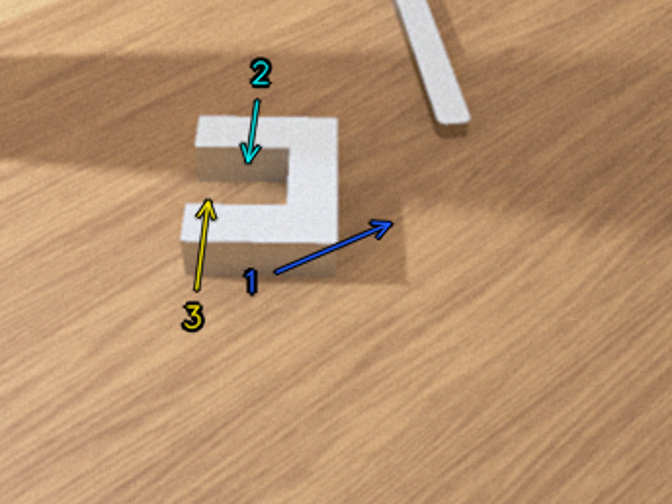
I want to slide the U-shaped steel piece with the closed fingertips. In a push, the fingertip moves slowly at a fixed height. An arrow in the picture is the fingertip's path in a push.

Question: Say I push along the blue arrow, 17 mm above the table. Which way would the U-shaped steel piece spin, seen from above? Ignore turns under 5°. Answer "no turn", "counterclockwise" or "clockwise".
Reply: counterclockwise
